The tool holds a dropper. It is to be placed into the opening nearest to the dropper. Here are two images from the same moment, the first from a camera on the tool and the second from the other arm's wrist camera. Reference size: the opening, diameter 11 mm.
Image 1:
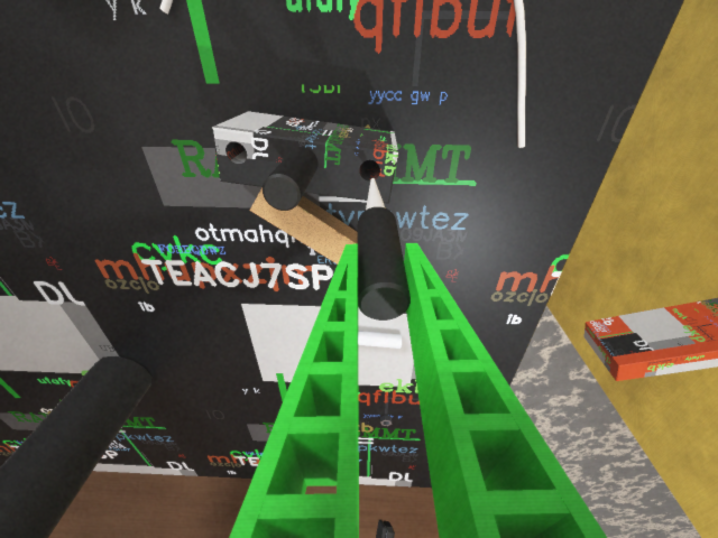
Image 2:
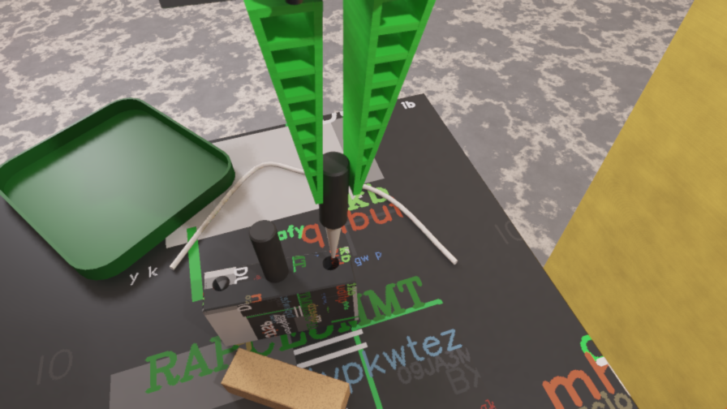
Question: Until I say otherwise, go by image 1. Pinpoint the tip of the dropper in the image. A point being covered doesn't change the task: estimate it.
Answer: (372, 180)

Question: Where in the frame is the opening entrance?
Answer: (369, 170)

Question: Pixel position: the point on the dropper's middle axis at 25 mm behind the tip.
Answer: (374, 203)

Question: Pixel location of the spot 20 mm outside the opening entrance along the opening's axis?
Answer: (368, 183)

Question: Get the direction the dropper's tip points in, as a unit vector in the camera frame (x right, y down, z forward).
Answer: [-0.01, -0.64, 0.77]

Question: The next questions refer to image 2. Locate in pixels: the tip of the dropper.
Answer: (333, 256)

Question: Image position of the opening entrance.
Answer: (330, 263)

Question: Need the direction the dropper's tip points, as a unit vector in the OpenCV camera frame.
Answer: [-0.06, 0.59, 0.81]

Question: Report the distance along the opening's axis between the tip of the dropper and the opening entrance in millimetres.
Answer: 9.4 mm

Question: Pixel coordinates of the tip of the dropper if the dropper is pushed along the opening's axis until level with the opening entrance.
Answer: (334, 264)

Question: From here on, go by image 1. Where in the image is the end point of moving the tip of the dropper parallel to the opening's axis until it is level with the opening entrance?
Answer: (373, 174)

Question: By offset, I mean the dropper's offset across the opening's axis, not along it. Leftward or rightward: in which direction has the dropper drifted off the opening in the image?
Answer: Rightward

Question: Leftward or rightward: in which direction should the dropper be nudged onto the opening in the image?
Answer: Leftward

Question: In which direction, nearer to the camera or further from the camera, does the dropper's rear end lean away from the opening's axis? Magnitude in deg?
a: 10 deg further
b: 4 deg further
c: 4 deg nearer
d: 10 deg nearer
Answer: b

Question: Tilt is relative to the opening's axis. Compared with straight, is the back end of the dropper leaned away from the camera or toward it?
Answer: Away from the camera

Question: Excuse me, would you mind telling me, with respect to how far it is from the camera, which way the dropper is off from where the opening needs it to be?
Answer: Too far from the camera

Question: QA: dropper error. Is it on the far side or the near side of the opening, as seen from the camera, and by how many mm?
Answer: Far side, 1.9 mm
